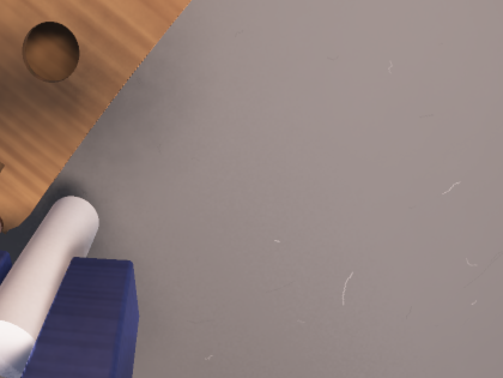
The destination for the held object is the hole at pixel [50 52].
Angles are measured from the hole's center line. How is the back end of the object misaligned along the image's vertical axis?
Tilted up

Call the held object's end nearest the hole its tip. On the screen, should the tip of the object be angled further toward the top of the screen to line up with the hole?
Yes

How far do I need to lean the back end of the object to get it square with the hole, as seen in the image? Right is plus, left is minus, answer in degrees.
-2°

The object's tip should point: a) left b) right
b

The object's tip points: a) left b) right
a

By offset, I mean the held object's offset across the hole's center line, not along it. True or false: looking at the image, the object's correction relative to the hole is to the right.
False

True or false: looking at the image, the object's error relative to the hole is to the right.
True

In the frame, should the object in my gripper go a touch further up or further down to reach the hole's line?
up
